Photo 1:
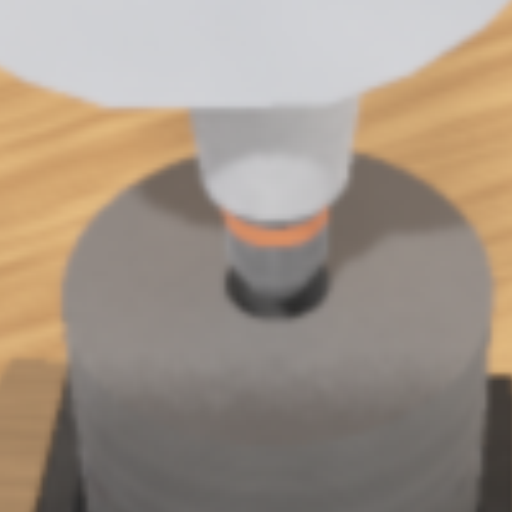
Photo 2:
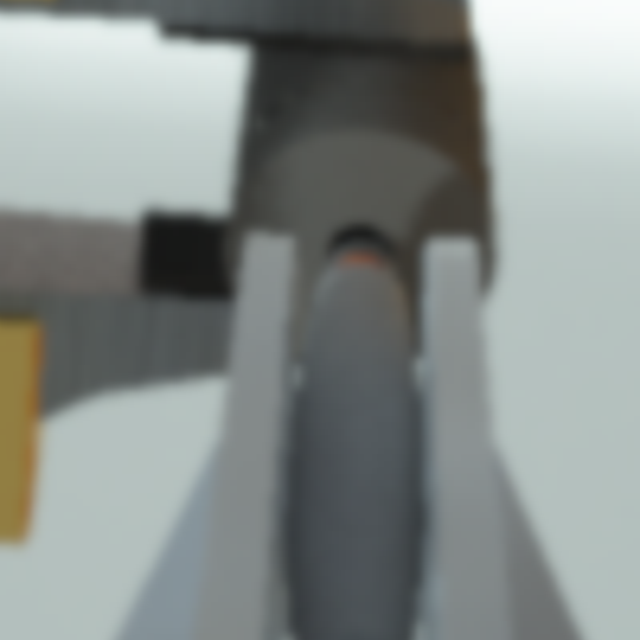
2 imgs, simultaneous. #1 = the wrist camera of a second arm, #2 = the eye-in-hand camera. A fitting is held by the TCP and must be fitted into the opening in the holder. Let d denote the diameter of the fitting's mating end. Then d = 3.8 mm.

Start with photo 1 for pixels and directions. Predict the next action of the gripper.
It's lined up and straight, so slide it straight in.
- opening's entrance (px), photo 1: [277, 282]
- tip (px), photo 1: [277, 279]
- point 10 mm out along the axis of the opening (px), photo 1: [271, 73]
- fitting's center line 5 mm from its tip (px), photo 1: [275, 180]
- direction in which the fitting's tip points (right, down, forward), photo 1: [0.00, 0.71, 0.71]
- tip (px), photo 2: [360, 254]
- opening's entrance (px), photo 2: [360, 253]
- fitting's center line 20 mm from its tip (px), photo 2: [356, 444]
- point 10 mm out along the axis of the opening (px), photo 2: [358, 341]
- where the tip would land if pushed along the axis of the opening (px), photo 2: [360, 253]
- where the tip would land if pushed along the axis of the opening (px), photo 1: [277, 282]
